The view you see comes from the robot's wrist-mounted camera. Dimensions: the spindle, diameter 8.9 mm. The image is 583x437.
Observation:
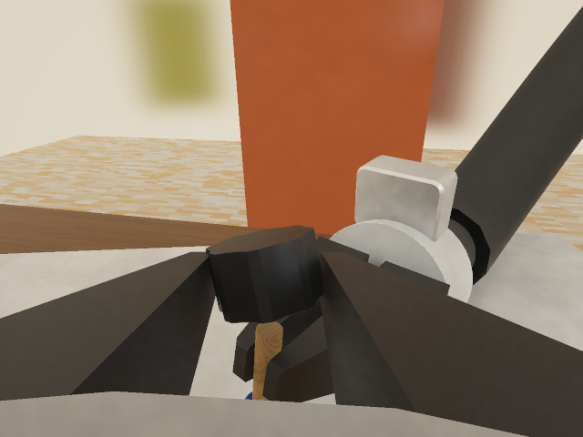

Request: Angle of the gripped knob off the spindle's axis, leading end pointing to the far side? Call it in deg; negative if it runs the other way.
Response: -14
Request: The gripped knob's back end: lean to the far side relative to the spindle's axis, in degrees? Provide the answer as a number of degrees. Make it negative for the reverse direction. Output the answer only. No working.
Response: 14
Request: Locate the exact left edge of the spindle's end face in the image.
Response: [255, 328]
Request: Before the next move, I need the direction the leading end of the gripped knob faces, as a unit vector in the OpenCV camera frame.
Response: [0.19, 0.97, 0.13]
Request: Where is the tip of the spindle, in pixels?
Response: [269, 329]
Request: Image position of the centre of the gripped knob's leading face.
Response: [272, 300]
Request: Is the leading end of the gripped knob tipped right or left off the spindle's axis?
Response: right
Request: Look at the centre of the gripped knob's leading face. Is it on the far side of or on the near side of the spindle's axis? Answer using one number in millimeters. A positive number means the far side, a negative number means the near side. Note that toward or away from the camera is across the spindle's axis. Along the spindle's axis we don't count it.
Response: -8.0
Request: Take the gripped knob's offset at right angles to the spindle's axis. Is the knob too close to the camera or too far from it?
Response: Too close
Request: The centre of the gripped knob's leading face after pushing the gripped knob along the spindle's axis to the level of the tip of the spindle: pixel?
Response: [269, 346]
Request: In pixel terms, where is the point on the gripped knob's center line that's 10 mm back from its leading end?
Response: [265, 267]
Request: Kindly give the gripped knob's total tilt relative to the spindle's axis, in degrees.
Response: 20
